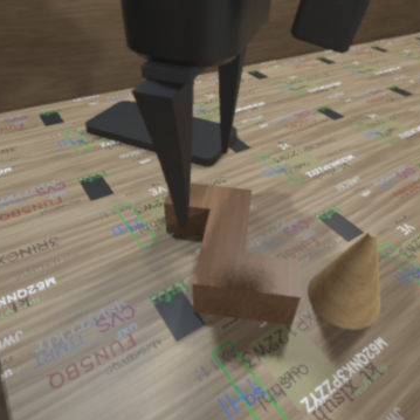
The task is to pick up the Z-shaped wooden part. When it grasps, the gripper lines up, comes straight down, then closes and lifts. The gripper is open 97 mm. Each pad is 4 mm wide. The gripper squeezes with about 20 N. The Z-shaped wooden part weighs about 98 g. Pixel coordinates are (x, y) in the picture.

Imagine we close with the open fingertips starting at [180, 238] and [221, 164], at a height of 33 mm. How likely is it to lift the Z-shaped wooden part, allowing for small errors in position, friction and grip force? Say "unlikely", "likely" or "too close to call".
too close to call
